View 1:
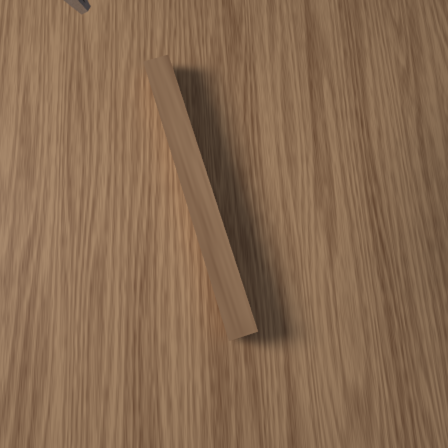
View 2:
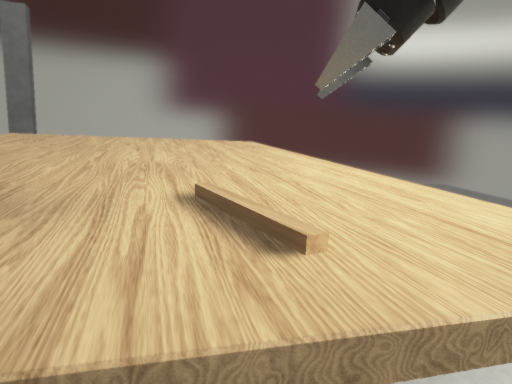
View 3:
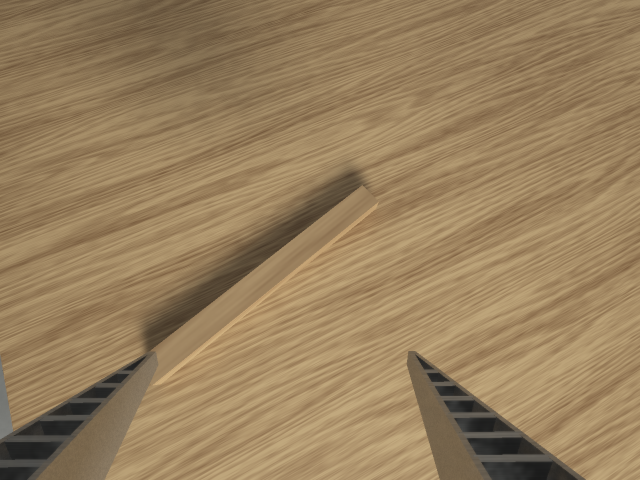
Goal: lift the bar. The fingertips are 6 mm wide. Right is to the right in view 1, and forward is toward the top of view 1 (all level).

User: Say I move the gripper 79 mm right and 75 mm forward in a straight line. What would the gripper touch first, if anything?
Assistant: Nothing
